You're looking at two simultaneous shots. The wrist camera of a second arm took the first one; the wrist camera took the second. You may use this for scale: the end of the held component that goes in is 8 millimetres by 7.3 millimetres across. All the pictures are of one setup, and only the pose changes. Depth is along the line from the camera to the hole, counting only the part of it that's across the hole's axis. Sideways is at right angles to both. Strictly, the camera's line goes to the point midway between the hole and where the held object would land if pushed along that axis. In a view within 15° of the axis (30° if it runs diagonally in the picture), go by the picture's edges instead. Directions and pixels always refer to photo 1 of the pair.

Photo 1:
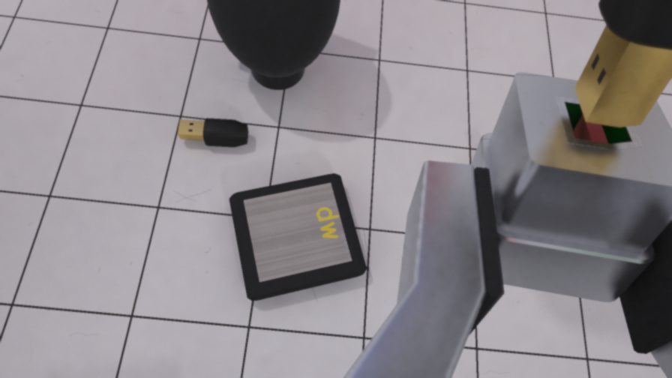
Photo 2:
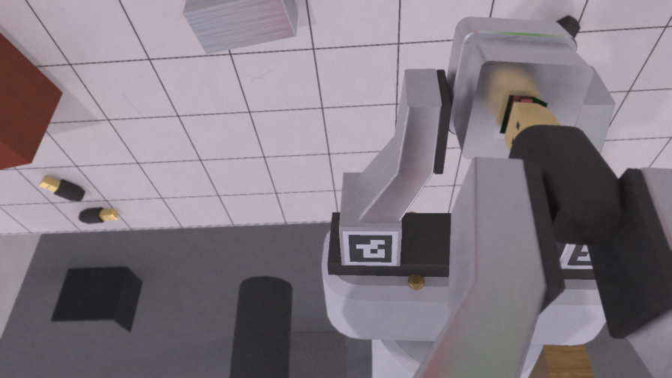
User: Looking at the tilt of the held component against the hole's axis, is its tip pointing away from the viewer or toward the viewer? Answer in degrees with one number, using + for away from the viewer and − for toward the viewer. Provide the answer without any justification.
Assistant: 0
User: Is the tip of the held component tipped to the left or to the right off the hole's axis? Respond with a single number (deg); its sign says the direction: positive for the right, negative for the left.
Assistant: 0
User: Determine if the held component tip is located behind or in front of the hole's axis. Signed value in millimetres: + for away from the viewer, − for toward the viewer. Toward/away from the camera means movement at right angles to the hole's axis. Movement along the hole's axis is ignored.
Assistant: 0
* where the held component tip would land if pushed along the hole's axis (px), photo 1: (598, 123)

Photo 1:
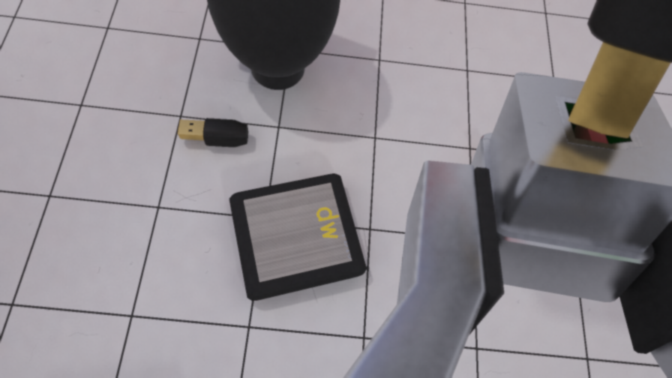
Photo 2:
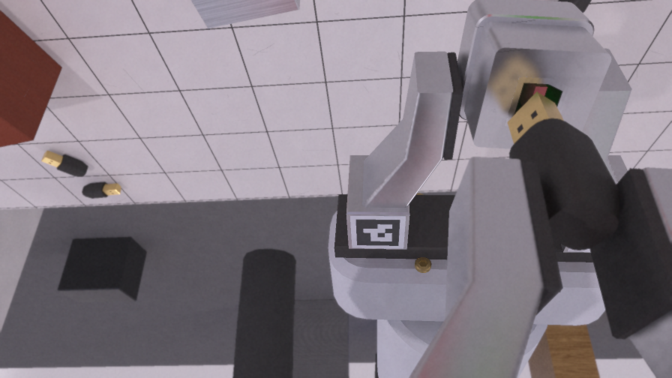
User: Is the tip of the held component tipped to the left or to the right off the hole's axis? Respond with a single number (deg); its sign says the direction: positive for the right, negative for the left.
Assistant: 3
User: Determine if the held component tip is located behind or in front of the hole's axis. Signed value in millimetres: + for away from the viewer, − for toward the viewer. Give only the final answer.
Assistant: -2
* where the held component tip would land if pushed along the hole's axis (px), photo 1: (597, 130)
